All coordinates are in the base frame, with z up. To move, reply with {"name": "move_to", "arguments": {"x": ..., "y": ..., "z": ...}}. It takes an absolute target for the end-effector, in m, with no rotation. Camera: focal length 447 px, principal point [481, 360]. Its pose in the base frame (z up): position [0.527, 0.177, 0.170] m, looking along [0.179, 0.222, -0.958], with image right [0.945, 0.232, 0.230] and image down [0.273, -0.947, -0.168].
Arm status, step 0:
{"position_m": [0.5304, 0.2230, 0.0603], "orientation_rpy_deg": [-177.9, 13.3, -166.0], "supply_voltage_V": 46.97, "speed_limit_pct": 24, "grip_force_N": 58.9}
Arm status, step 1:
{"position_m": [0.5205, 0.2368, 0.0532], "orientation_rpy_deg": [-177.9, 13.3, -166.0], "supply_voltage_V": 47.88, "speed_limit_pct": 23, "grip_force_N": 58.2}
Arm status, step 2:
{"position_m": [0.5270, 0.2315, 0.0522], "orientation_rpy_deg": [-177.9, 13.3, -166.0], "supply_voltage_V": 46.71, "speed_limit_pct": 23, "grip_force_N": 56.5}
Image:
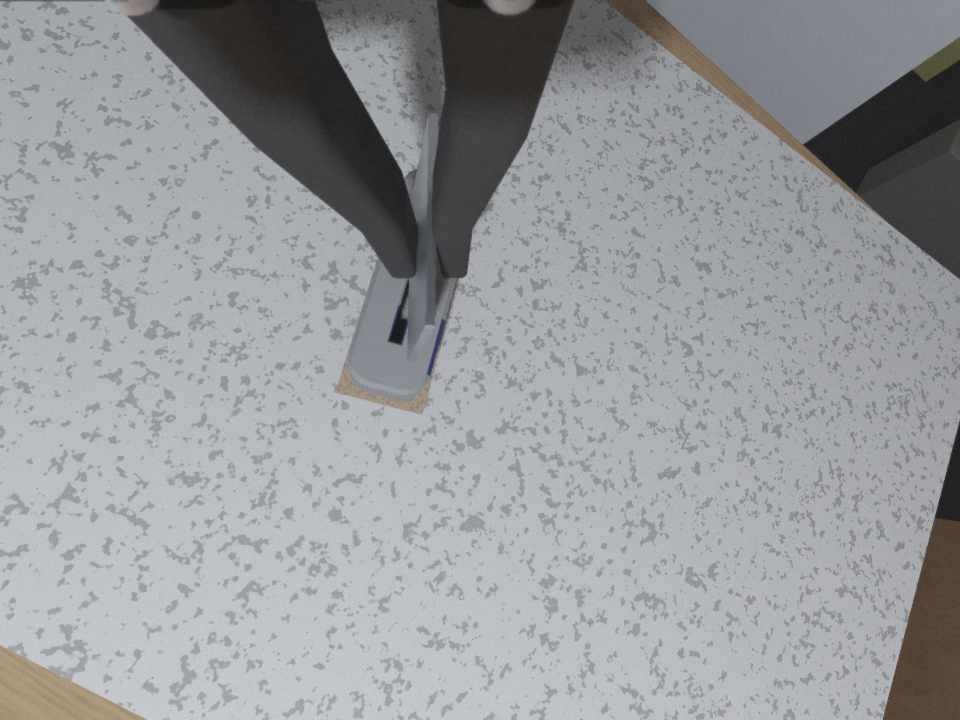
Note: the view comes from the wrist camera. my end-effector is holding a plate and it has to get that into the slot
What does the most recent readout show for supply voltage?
46.71 V
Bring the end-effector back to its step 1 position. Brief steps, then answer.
Now at [0.5270, 0.2315, 0.0522]
Move by [-0.0065, 0.0053, 0.0010]
x: 0.5270 - 0.0065 = 0.5205
y: 0.2315 + 0.0053 = 0.2368
z: 0.0522 + 0.0010 = 0.0532
Answer: {"name": "move_to", "arguments": {"x": 0.5205, "y": 0.2368, "z": 0.0532}}
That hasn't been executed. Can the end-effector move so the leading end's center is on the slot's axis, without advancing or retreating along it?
{"name": "move_to", "arguments": {"x": 0.5274, "y": 0.2388, "z": 0.0522}}
